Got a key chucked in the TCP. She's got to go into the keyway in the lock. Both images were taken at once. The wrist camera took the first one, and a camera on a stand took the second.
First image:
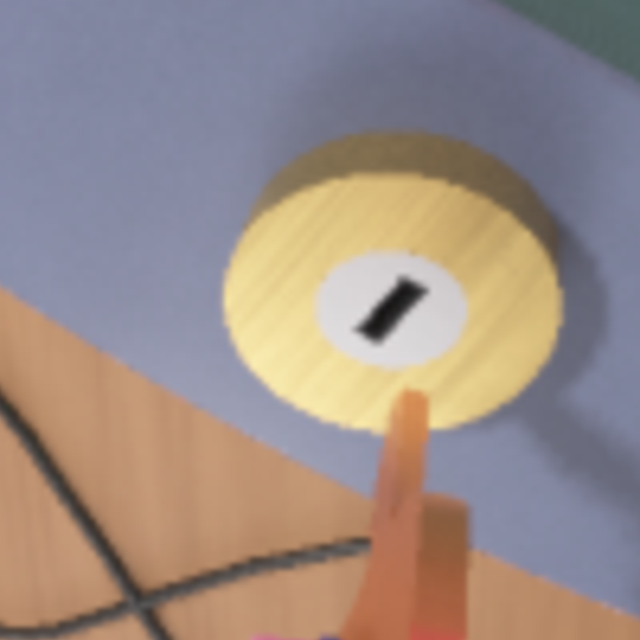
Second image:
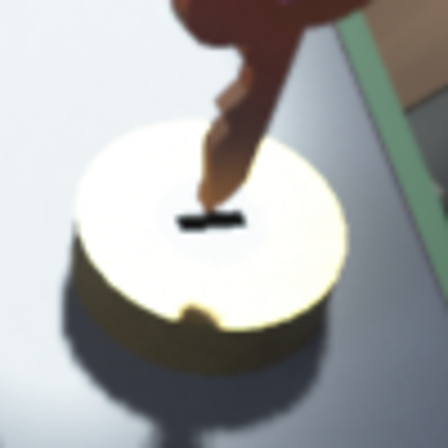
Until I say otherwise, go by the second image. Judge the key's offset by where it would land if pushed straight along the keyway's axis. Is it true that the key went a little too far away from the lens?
No

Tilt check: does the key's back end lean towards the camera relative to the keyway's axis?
No

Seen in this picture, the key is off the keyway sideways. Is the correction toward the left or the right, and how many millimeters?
Toward the right, 0.8 mm

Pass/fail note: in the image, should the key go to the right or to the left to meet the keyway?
To the right

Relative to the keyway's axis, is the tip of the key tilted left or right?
Left

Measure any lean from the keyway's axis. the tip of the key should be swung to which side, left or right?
right

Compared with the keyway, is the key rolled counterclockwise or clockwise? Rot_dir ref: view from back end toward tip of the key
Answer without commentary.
Counterclockwise

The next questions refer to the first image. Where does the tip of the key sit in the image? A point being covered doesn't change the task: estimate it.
[405, 406]

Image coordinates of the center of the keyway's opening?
[391, 310]

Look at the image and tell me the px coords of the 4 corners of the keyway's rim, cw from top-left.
[403, 274], [430, 289], [379, 345], [352, 331]

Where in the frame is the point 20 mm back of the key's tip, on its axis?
[392, 534]

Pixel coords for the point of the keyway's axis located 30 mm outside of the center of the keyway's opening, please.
[350, 516]

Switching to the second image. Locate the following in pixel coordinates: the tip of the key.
[207, 202]

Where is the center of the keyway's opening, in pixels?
[211, 221]

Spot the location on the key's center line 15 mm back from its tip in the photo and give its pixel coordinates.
[242, 107]

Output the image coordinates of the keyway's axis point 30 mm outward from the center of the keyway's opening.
[254, 36]

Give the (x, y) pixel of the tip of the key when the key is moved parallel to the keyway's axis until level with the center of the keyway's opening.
[195, 253]

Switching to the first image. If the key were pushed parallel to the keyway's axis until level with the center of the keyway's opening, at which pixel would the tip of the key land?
[414, 352]

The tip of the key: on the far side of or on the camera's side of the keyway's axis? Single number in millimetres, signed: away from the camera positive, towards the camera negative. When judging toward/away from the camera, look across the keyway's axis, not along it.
+4.6

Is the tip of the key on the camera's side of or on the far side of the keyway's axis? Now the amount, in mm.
4.6 mm to the far side

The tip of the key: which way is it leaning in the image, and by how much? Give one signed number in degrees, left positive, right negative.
2°

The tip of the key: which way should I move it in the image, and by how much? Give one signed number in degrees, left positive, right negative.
-2°
